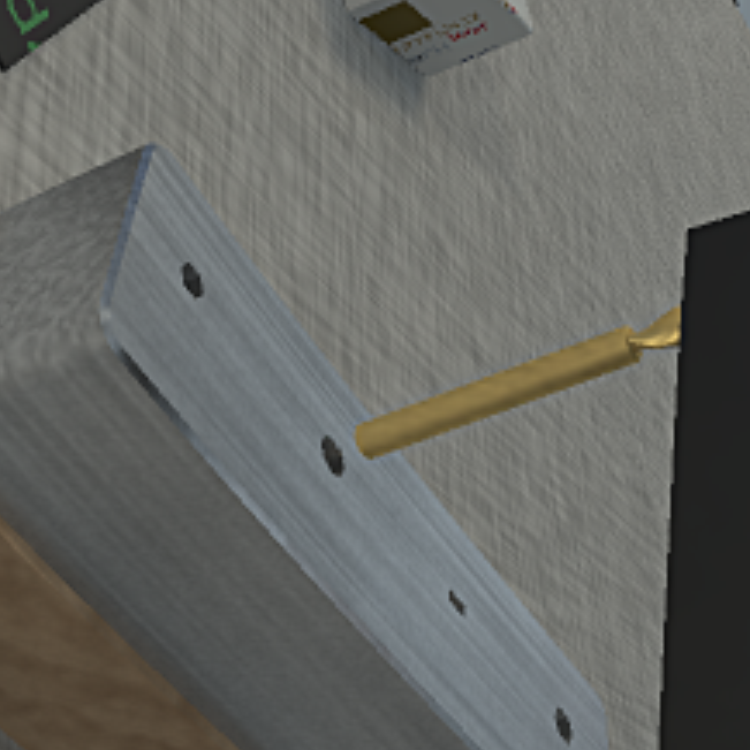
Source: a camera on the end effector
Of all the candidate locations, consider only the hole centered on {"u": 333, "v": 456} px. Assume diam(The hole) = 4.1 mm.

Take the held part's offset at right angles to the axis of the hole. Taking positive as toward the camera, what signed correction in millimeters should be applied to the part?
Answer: -11.5 mm
